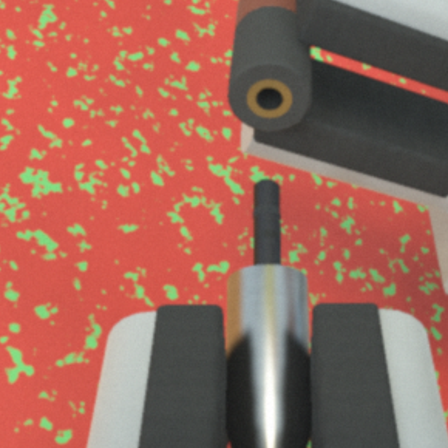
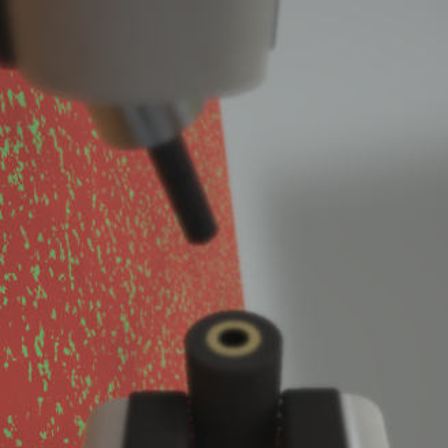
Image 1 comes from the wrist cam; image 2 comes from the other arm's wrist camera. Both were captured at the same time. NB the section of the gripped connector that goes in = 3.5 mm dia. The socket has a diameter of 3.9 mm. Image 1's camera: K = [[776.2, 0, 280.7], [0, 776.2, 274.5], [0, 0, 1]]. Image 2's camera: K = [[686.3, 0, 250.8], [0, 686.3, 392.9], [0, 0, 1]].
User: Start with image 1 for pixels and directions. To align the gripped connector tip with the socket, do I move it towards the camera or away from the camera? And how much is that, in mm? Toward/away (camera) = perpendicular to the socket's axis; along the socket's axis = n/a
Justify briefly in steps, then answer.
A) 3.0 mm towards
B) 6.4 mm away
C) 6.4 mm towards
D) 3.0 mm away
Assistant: Image 1: tip at [266, 183], socket at [269, 98]
Image 2: tip at [203, 236], socket at [233, 338]
Let g be the gap along the axis, d the offset away from image 1's camera, and s the offset to the right in image 1
s ≈ 0.2 mm
In image 1 it looks 10.7 mm out along the axis: 0.57 g + 0.82 d = 10.7
In image 2 it looks 10.4 mm out along the axis: 0.77 g - 0.2 d - 0.61 s = 10.4
Solving: g = 14.4 mm, d = 3.0 mm
Answer: A
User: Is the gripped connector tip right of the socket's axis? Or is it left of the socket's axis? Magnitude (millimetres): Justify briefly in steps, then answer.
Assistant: Tip at [266, 183], socket at [269, 98]
Gap along the axis ≈ 14.4 mm
Pushed straight in, it lands at [269, 117]
Its miss has a component of 1.2 px right
Scale that way ≈ 7.11 px/mm
Offset = 1.2 / 7.11 = 0.2 mm
Answer: right, 0.2 mm
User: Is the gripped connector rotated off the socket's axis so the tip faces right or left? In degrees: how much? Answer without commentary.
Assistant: left, 3°
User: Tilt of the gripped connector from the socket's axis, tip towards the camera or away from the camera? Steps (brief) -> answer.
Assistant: If it were straight, the gripped connector would be seen about 41° from end-on
It's seen about 58° from end-on
Its tail end leans 58 - 41 = 17° away from the camera, so its tip points towards the camera
Answer: towards
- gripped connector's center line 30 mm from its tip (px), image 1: [268, 410]
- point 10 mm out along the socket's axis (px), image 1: [267, 143]
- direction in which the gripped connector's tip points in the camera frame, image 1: [-0.02, -0.91, 0.42]
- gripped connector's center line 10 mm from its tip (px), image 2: [169, 154]
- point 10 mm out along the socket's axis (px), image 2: [232, 266]
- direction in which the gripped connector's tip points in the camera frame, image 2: [0.26, 0.58, 0.77]
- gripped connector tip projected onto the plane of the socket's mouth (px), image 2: [209, 344]
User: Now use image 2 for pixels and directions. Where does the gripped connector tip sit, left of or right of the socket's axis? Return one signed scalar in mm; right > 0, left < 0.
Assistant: -2.9
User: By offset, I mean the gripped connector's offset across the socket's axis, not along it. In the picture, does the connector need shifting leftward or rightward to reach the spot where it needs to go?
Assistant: It needs shifting rightward.
